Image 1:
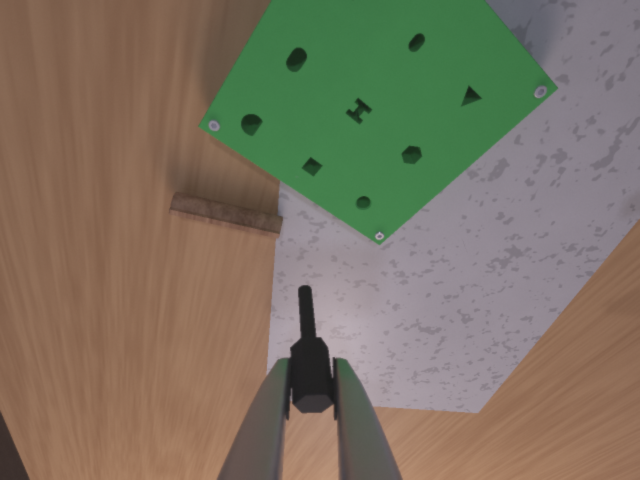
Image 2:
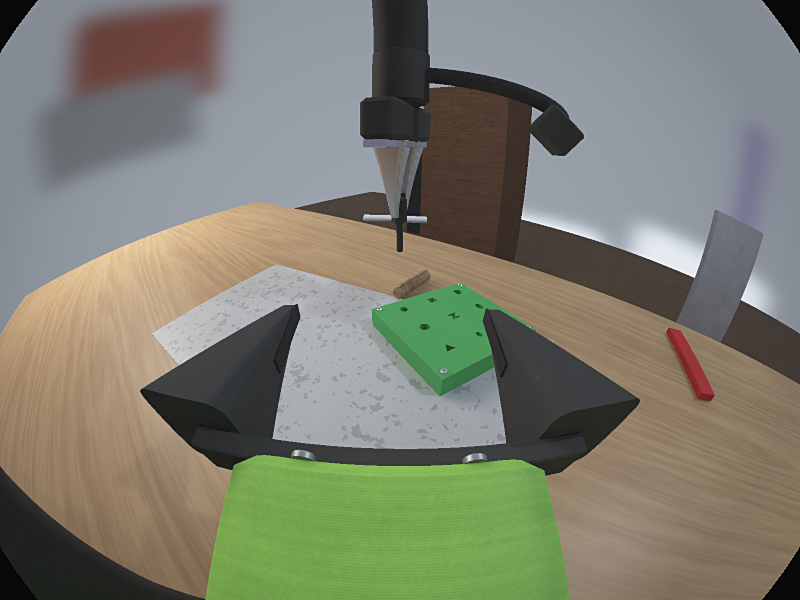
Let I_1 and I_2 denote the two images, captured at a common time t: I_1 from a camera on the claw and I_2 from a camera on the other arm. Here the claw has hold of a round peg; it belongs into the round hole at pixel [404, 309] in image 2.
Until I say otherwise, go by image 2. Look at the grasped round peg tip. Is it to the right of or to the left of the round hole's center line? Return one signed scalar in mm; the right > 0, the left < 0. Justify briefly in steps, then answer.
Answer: Tip at (399, 251), round hole at (404, 309)
Gap along the axis ≈ 44.8 mm
Pushed straight in, it lands at (399, 292)
Its miss has a component of 5.0 px to the left
Scale that way ≈ 1.02 px/mm
Offset = 5.0 / 1.02 = 4.9 mm
Answer: -4.9

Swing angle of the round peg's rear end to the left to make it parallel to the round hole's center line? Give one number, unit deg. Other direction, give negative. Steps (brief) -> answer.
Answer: Tip at (399, 251)
30 mm back along its center line: (399, 221)
If it were straight, that would be at (400, 220)
The difference has a component of 1.0 px to the left
At about 1.09 px/mm, that's 1.0 / 1.09 = 0.9 mm
Its rear end leans asin(0.9 / 30) = 2° that way, so its tip points to the right
Answer: -2

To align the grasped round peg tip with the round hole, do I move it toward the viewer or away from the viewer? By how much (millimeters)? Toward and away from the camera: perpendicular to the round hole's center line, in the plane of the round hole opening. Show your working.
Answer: Image 2: tip at (399, 251), round hole at (404, 309)
Image 1: tip at (304, 288), round hole at (363, 202)
Let g be the gap along the axis, d the offset away from image 2's camera, and s the offset to the right in image 2
s ≈ -4.8 mm
In image 2 it looks 55.1 mm out along the axis: 0.85 g + 0.53 d + 0.01 s = 55.1
In image 1 it looks -31.4 mm across the axis (right is positive): -0.99 d - 0.13 s = -31.4
Solving: g = 44.7 mm, d = 32.3 mm
Answer: Toward, 32.3 mm

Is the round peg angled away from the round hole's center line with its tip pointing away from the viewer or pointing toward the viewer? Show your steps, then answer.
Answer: If it were straight, the round peg would be seen about 69° from end-on
It's seen about 64° from end-on
Its rear end leans 69 - 64 = 5° toward the viewer, so its tip points away from the viewer
Answer: Away

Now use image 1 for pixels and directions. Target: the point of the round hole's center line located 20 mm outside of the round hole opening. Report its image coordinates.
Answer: (367, 226)

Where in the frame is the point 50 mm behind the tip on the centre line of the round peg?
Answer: (313, 398)

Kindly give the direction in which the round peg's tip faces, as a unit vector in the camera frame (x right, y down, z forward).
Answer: [-0.09, -0.62, 0.78]

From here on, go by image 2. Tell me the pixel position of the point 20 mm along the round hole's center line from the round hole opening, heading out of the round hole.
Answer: (404, 290)

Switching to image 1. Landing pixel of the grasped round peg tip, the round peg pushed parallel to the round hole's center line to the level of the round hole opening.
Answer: (307, 227)

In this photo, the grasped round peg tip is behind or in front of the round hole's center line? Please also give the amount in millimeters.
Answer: Behind, 13.4 mm

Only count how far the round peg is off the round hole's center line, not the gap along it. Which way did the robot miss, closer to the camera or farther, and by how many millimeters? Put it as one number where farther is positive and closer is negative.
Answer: +13.4 mm
